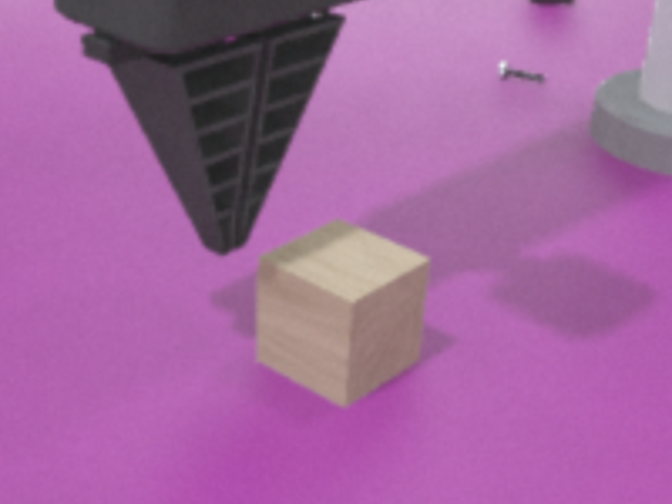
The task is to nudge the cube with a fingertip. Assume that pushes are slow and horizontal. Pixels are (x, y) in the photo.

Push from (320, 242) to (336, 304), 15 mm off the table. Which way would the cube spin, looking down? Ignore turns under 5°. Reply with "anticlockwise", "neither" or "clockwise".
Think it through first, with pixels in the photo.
In the photo, it goes mostly down.
The center of mass is at (341, 310). Projected to the push's height, it's at (340, 319).
The push's line passes through the center of mass.
Pushing down, through the center of mass, slides it with almost no turn.
Answer: neither
